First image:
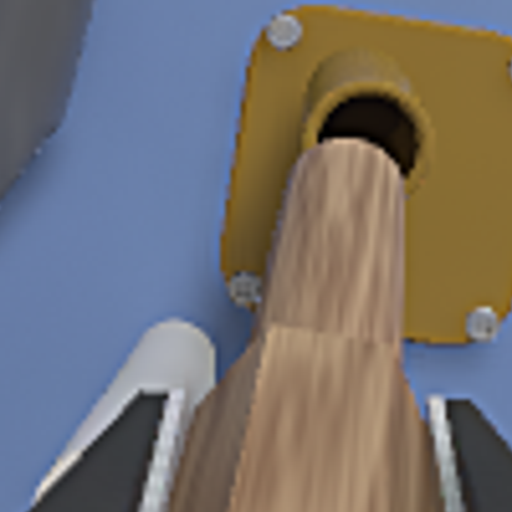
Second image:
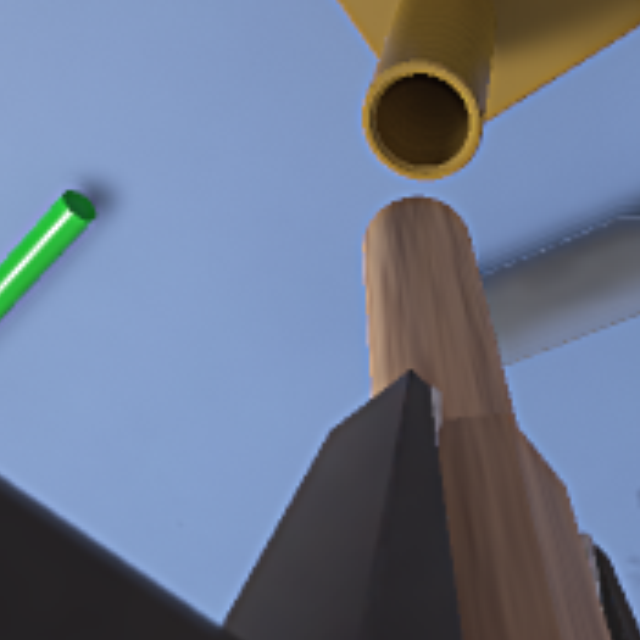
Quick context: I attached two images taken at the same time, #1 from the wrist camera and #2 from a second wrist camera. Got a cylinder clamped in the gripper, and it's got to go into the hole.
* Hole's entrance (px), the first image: [367, 146]
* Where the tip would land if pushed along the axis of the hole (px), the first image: [341, 146]
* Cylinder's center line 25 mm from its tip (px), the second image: [431, 343]
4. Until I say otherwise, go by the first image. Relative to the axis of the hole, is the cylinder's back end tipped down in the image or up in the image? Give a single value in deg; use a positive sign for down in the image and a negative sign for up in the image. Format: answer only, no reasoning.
10
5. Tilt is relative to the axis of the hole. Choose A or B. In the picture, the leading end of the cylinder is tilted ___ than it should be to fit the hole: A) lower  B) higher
B
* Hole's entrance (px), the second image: [422, 124]
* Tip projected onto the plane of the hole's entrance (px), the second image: [439, 141]
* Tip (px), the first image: [345, 194]
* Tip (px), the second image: [417, 248]
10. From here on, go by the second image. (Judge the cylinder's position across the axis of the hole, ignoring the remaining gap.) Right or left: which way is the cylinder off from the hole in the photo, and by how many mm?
Right, 3.1 mm
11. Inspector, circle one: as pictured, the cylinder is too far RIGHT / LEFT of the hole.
Right
